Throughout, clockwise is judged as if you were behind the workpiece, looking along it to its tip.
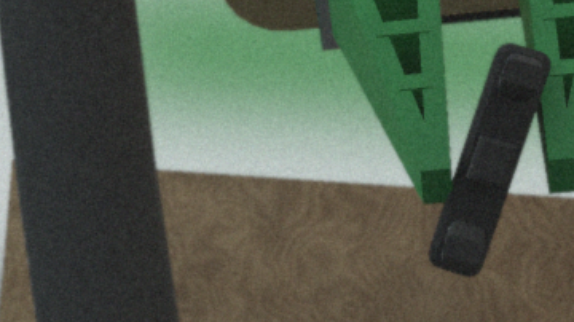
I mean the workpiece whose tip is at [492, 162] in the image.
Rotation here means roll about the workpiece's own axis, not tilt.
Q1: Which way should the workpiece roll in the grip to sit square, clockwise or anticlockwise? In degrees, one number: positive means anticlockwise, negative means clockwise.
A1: -23

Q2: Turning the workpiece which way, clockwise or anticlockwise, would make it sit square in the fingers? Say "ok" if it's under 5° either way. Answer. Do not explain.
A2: Clockwise
